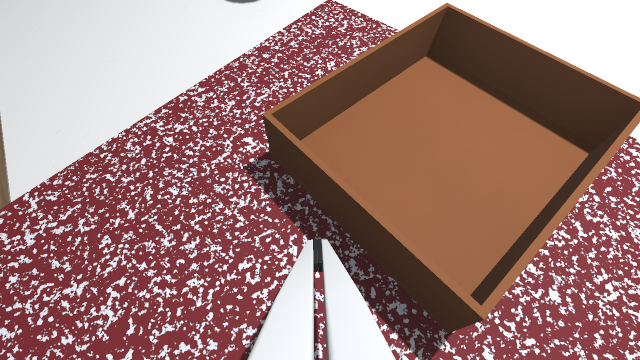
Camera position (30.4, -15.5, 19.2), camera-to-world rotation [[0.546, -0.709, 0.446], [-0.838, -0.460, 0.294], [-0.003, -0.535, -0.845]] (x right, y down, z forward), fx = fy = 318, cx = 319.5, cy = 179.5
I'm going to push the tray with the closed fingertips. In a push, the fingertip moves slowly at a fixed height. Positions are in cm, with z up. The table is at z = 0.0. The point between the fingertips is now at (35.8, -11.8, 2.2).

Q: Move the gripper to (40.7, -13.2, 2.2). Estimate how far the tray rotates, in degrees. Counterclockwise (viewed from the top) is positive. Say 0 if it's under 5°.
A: 0
